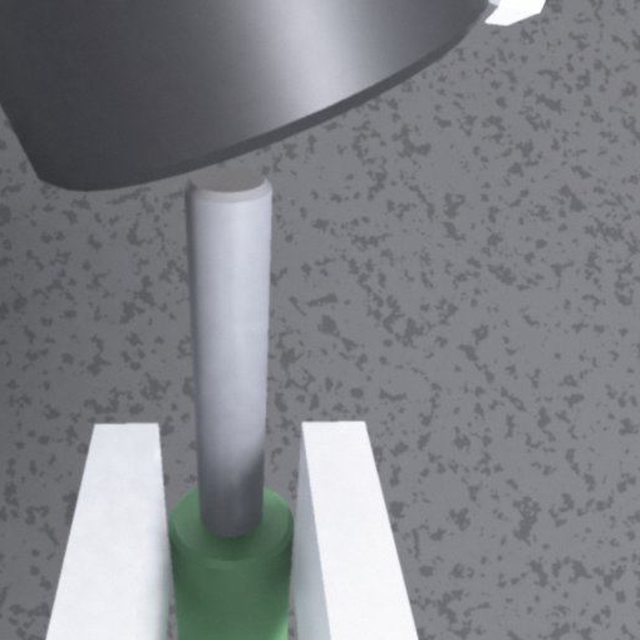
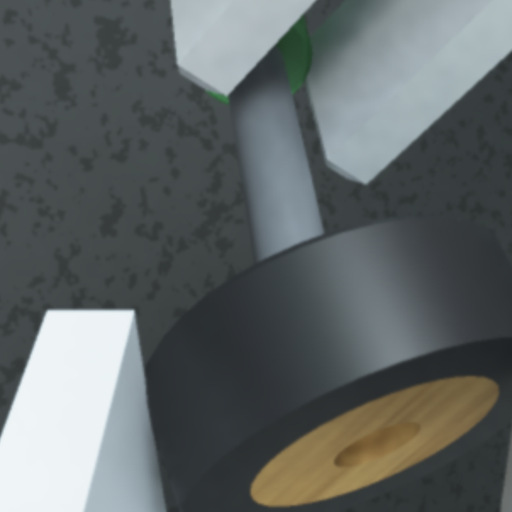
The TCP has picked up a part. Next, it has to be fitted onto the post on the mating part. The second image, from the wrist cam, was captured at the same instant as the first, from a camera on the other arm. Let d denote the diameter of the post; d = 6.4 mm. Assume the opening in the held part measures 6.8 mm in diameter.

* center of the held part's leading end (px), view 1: (252, 89)
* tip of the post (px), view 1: (228, 179)
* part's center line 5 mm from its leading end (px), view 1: (224, 3)
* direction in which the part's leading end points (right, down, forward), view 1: [0.34, 0.76, 0.56]
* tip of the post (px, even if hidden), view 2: (298, 295)
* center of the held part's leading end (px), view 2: (324, 325)
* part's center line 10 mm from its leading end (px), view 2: (376, 442)
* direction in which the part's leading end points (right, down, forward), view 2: [-0.39, -0.83, 0.39]
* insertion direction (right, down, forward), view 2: [-0.19, -0.73, 0.66]
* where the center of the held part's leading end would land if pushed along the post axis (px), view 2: (311, 263)
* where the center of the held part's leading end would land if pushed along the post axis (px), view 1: (251, 196)

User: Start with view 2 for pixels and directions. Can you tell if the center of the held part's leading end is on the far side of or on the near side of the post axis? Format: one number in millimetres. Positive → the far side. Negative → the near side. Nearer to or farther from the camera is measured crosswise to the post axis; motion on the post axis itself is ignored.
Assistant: -3.4

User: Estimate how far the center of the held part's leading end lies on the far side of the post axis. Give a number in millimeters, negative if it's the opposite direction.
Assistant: -3.4

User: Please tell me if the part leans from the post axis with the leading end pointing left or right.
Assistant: left

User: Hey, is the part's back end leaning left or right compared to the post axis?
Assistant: right

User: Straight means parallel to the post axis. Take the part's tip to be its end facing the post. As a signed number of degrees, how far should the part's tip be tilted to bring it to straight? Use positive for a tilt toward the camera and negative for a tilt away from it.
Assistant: -17°

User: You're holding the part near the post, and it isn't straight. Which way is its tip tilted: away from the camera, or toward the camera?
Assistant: toward
